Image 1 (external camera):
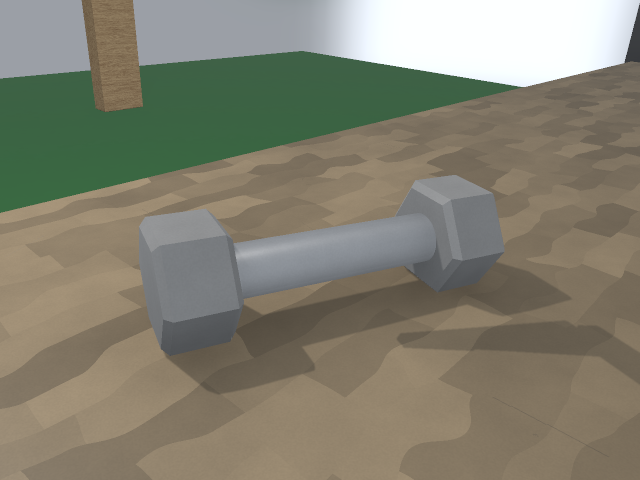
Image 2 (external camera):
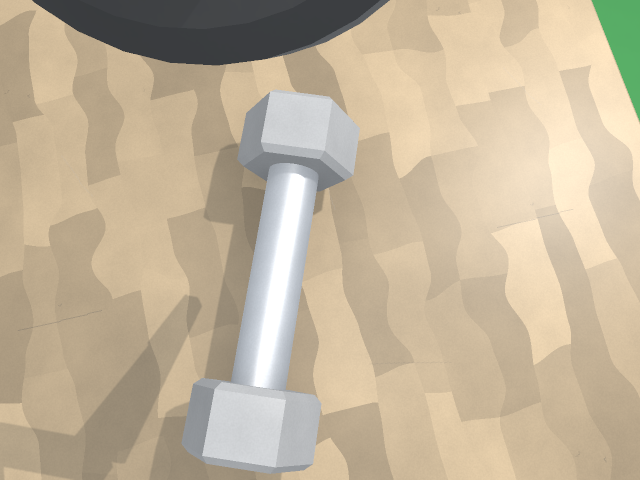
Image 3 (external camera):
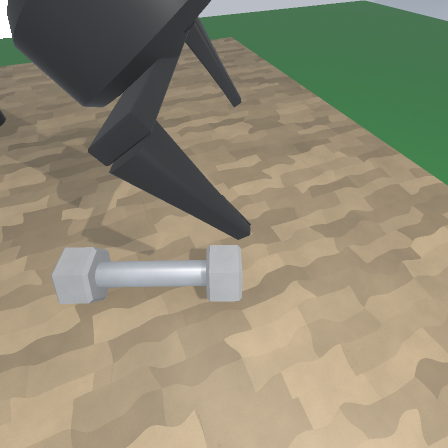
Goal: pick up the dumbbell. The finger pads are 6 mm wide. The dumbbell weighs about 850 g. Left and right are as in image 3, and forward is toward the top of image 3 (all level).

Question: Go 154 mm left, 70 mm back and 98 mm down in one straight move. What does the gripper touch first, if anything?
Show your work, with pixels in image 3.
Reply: Path of the gripper's tip: (240, 150) to (6, 342)
Height above the table: 158 mm to 59 mm
Nothing is in the way.
Answer: Nothing
